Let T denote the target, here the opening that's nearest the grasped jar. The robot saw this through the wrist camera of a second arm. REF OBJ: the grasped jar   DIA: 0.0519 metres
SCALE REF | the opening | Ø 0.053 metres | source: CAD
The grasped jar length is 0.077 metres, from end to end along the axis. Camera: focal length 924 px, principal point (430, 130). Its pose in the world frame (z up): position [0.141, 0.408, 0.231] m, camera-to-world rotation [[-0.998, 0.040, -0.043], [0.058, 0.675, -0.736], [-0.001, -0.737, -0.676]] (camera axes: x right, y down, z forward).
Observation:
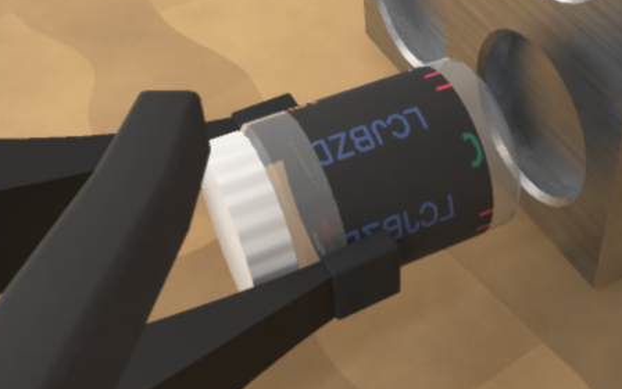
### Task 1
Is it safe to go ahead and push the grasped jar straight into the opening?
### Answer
Yes. It's lined up and straight, so guide it straight in.

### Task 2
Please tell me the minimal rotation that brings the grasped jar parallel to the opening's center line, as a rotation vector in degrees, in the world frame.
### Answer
[0, 0, 3]

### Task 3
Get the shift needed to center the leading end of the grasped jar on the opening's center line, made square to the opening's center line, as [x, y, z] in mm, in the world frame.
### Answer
[0.1, -0.2, 0.0]

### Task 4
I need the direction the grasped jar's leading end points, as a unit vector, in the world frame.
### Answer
[-0.91, -0.41, 0.00]

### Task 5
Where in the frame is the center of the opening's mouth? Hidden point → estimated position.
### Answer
(527, 119)

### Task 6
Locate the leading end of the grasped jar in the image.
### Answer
(477, 140)

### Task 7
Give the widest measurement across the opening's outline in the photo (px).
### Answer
175 px

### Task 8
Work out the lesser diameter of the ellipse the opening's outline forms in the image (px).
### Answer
82 px

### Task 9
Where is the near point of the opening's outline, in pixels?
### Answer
(568, 102)

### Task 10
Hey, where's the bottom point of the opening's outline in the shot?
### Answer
(560, 200)

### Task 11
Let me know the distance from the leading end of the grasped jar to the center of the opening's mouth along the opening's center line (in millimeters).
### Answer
18.1 mm

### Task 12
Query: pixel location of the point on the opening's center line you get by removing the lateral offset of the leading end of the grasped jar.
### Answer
(476, 139)

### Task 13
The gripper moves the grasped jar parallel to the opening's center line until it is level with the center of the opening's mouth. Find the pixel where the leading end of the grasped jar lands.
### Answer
(527, 119)

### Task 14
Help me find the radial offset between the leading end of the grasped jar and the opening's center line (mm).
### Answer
0.3 mm
